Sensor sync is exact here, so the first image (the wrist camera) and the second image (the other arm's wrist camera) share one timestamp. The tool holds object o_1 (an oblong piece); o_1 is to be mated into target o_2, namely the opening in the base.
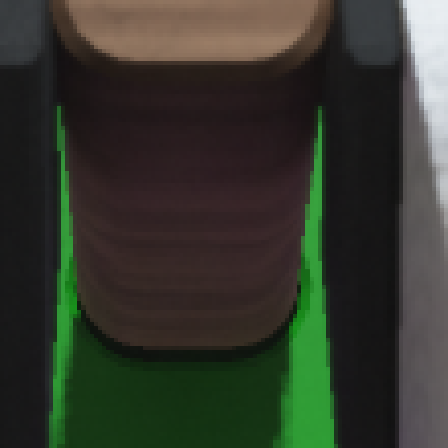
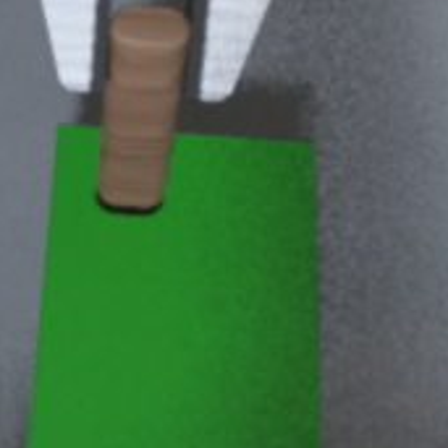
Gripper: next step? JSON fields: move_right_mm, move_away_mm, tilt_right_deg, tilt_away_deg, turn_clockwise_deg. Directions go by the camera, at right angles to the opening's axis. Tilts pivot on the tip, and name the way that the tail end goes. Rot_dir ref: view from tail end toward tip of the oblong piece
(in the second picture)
{"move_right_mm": 0.0, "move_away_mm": 0.0, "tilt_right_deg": 0, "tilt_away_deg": 0, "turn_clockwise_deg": 0}

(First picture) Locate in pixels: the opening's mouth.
(188, 286)

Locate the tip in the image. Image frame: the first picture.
(187, 278)

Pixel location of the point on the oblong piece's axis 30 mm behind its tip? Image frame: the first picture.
(191, 60)

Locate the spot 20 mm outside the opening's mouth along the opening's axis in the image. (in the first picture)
(190, 152)

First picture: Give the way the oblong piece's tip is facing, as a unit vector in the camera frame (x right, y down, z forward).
[0.00, 0.48, 0.88]

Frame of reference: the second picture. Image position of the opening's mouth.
(130, 193)

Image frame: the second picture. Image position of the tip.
(130, 189)

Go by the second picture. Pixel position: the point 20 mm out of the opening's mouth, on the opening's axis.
(139, 115)

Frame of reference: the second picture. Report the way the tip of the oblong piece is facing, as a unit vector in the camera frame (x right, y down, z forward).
[-0.01, 0.53, 0.85]

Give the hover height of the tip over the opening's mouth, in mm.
1 mm

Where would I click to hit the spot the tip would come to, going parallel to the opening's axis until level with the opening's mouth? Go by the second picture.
(130, 193)

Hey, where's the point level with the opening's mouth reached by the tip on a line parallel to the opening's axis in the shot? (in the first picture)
(187, 286)

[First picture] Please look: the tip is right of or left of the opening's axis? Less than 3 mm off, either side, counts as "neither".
neither
